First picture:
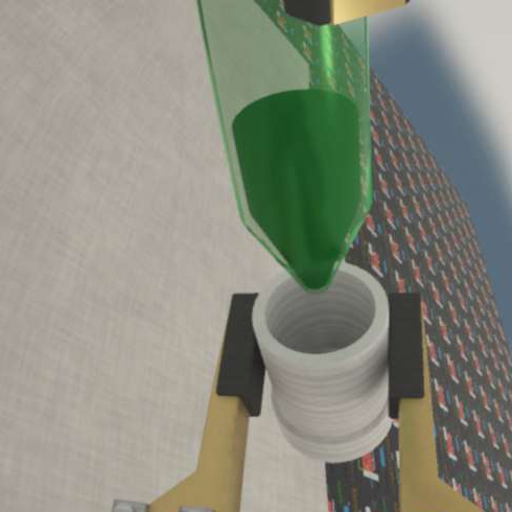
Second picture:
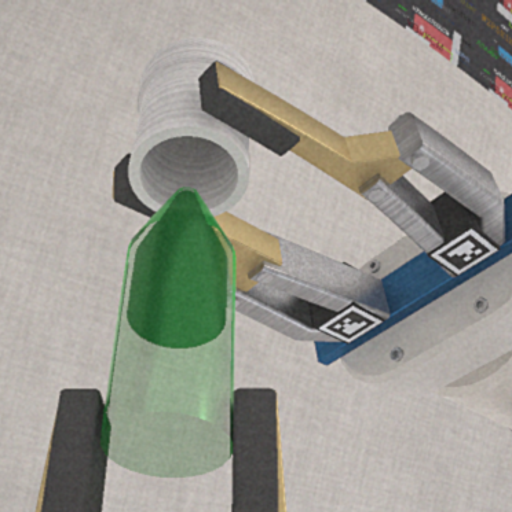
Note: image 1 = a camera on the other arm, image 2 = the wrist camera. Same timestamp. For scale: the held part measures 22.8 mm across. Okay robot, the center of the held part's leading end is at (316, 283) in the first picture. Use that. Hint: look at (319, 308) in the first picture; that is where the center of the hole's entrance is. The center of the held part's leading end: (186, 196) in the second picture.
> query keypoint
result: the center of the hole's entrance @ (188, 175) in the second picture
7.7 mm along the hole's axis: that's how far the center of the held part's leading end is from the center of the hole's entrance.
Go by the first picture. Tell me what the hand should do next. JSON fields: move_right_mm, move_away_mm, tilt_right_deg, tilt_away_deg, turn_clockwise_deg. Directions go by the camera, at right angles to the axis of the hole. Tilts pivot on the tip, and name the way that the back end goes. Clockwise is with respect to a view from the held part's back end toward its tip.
{"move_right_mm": 0.0, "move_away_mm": 0.0, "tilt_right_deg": 0, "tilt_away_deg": 0, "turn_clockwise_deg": 0}
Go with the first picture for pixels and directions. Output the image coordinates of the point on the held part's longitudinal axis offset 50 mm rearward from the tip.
(286, 37)
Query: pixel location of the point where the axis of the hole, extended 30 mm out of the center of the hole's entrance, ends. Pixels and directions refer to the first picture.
(303, 192)
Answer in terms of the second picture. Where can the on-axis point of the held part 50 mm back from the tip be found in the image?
(172, 372)
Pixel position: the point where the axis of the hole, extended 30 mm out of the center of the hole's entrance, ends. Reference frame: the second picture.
(180, 264)
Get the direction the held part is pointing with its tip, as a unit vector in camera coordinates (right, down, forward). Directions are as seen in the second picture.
[0.01, -0.84, 0.54]
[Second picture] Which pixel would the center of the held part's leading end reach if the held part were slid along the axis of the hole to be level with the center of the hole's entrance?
(188, 175)
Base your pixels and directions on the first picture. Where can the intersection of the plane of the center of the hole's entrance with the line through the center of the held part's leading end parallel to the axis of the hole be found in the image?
(319, 308)
